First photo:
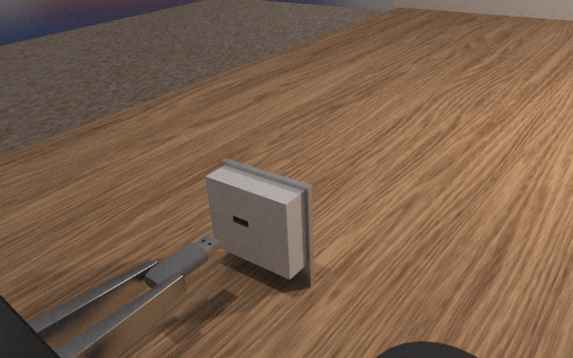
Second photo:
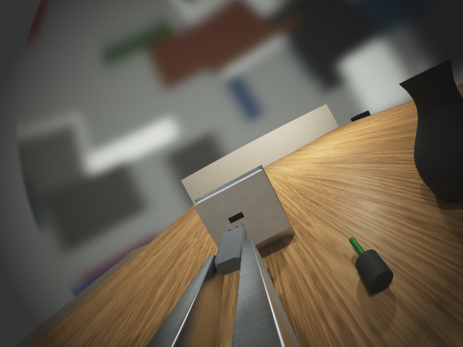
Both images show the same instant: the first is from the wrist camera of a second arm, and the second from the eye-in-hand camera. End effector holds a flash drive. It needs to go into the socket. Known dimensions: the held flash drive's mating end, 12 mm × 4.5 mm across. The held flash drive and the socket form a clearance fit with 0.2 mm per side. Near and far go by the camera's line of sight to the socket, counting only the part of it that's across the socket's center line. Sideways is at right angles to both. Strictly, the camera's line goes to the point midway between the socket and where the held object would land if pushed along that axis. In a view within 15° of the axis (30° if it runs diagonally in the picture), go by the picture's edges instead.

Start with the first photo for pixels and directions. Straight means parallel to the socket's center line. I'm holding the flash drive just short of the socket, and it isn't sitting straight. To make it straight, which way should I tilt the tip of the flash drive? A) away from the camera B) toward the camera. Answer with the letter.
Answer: A
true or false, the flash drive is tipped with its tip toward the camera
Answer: true
